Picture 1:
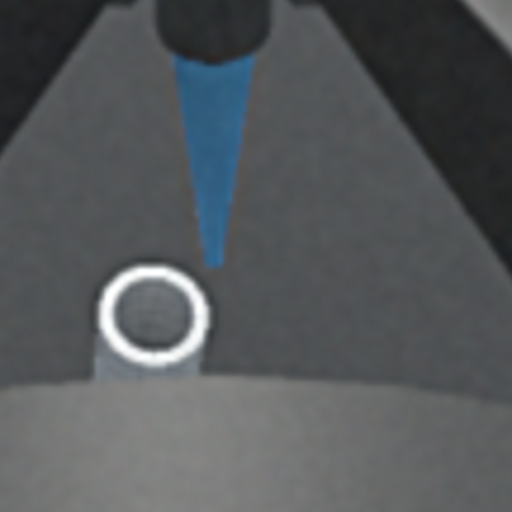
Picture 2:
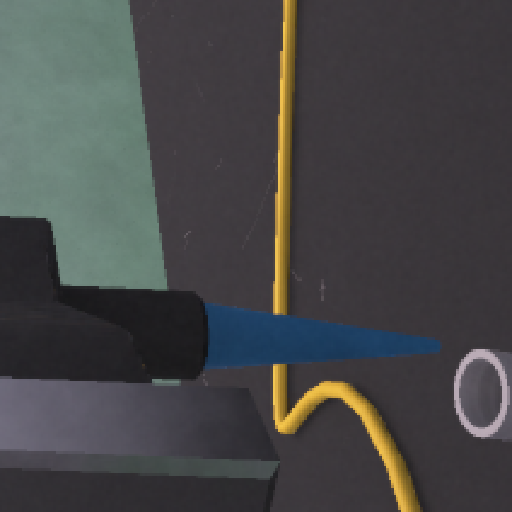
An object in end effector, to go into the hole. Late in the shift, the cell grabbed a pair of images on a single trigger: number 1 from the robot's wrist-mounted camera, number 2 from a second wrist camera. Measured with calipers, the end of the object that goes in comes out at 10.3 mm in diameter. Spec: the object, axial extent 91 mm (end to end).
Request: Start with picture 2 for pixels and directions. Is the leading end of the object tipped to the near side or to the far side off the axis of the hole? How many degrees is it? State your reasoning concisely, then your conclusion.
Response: If it were straight, the object would be seen about 58° from end-on
It's seen about 63° from end-on
Its rear end leans 63 - 58 = 5° to the far side, so its leading end points to the near side
Final answer: Near side, 5°

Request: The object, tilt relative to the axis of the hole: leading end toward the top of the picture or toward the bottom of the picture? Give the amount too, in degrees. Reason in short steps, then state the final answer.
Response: Leading end at [437, 346]
30 mm back along its center line: [244, 337]
If it were straight, that would be at [250, 323]
The difference has a component of 14.5 px toward the bottom of the picture
At about 6.65 px/mm, that's 14.5 / 6.65 = 2.2 mm
Its rear end leans asin(2.2 / 30) = 4° that way, so its leading end points toward the top of the picture
Final answer: Up, 4°

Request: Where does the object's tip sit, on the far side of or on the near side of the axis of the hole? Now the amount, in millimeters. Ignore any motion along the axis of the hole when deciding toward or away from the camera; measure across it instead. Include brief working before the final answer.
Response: Picture 2: leading end at [437, 346], hole at [480, 392]
Picture 1: leading end at [213, 261], hole at [153, 313]
Let g be the gap along the axis, d the offset away from picture 2's camera, and s the offset downward in picture 2
s ≈ -6.3 mm
In picture 2 it looks 6.0 mm out along the axis: 0.83 g + 0.56 d + 0.01 s = 6.0
In picture 1 it looks 6.6 mm across the axis (right is positive): -0.57 d - 0.82 s = 6.6
Solving: g = 9.0 mm, d = -2.5 mm
Final answer: Near side, 2.5 mm
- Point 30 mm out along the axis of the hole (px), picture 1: [176, 143]
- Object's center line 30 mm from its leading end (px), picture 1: [213, 76]
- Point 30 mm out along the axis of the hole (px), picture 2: [297, 371]
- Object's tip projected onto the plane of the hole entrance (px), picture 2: [491, 352]
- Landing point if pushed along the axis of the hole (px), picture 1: [205, 309]

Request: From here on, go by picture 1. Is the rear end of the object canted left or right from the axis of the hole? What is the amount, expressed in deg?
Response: Left, 6°

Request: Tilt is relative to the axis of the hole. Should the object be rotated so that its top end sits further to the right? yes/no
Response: yes
